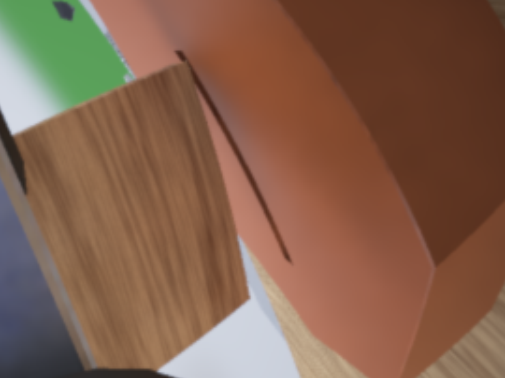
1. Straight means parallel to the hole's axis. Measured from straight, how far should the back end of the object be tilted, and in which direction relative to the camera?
28°, away from the camera

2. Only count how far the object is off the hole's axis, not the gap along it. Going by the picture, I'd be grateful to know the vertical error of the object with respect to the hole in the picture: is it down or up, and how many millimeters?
Down, 1.4 mm

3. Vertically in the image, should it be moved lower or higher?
Higher

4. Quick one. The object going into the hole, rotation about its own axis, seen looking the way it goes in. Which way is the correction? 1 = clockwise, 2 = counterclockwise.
2
